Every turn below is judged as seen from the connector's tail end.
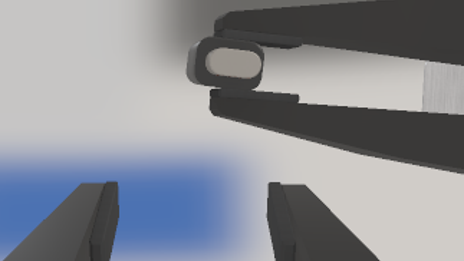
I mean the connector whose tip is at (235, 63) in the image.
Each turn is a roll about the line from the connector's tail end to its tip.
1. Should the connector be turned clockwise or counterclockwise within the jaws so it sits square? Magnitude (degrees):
Clockwise, 3.0 degrees
